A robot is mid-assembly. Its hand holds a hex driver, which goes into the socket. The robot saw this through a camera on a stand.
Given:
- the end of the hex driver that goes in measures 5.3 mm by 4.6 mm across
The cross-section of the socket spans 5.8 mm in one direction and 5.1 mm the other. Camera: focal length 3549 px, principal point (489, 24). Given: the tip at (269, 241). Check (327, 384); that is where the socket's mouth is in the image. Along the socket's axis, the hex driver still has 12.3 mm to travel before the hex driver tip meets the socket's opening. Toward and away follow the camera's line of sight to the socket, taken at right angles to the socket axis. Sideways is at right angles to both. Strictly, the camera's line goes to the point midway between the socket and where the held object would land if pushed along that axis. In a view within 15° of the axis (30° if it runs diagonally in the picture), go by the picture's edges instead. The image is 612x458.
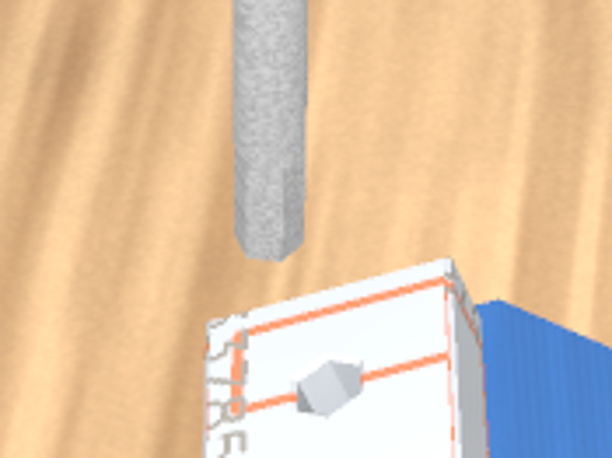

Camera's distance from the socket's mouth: 27.3 cm
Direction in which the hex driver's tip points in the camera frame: [-0.05, 0.73, 0.68]
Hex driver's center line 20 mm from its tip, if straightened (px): (170, 54)
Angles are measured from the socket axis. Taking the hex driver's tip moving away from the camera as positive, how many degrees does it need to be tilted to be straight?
-9°
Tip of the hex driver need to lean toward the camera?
Yes
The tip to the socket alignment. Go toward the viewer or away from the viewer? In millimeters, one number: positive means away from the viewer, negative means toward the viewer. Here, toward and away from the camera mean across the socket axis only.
-4
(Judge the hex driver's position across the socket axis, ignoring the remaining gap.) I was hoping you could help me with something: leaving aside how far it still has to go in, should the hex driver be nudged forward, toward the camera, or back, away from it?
forward
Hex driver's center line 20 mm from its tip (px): (270, 47)
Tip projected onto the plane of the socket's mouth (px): (325, 346)
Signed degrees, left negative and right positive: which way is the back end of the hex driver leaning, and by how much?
+19°
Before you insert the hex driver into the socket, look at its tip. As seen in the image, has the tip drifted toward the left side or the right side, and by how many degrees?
The left side, 19 degrees
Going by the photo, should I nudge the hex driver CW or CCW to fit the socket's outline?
Nudge it 21° CW.
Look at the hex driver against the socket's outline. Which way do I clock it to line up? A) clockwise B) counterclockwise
A
